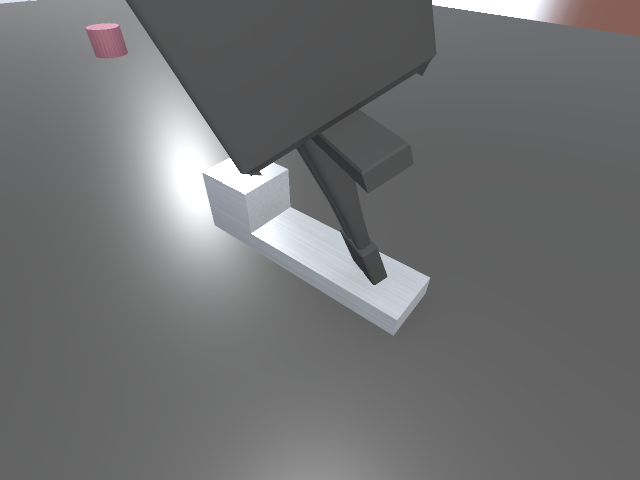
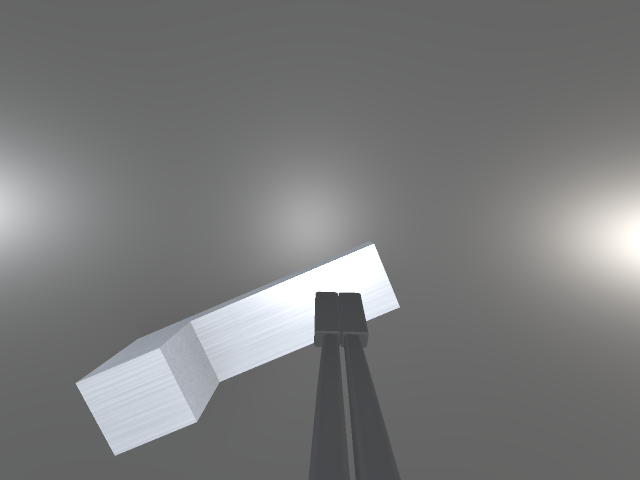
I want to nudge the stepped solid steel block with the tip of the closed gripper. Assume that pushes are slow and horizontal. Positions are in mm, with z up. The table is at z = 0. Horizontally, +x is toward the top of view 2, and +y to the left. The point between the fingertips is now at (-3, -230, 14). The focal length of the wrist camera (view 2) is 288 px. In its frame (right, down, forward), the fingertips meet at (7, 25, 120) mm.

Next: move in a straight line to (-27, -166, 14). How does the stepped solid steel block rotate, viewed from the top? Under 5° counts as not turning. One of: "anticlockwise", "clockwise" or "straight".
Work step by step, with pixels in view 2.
The push goes from (337, 298) to (186, 354).
In view 2, it goes mostly left.
The center of mass is at (225, 344).
The push's line passes through the center of mass.
Pushing left, through the center of mass, slides it with almost no turn.
Answer: straight
